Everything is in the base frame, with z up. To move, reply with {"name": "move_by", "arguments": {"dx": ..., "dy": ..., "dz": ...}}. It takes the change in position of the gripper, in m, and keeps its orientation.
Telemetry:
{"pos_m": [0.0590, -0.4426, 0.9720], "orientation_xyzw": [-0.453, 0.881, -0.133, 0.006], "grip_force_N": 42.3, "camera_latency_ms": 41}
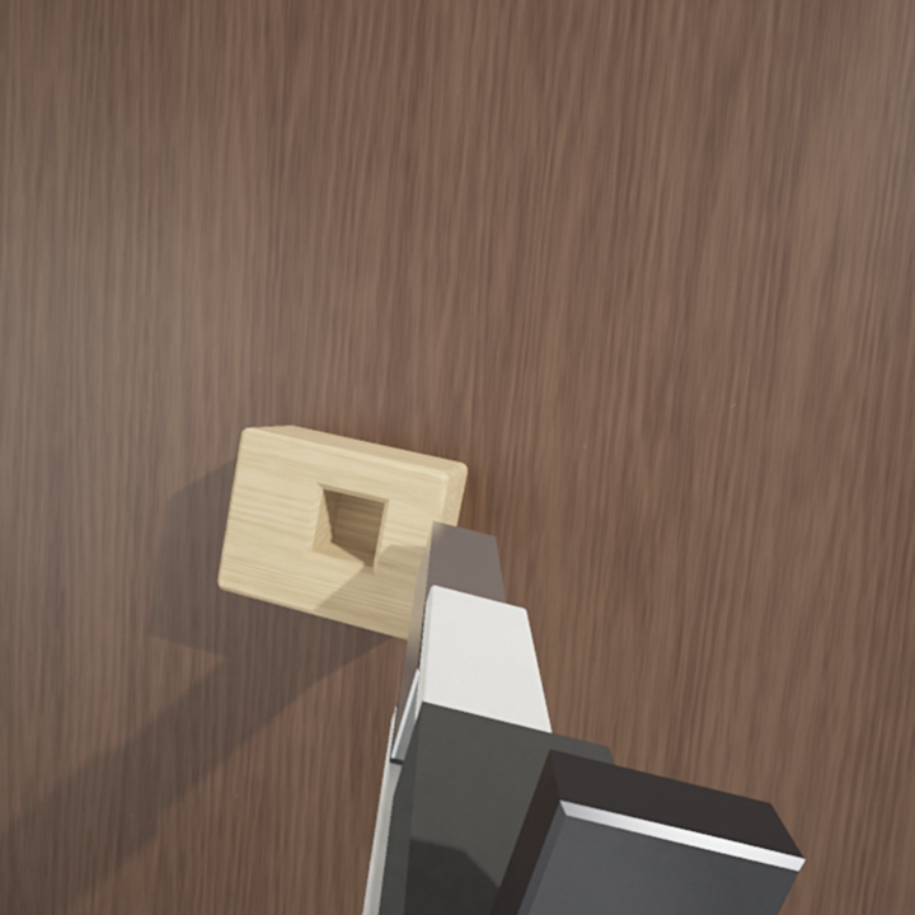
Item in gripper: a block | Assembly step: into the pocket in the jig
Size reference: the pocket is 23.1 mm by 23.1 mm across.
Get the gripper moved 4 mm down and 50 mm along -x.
{"name": "move_by", "arguments": {"dx": -0.0500, "dy": 0.0000, "dz": -0.0040}}
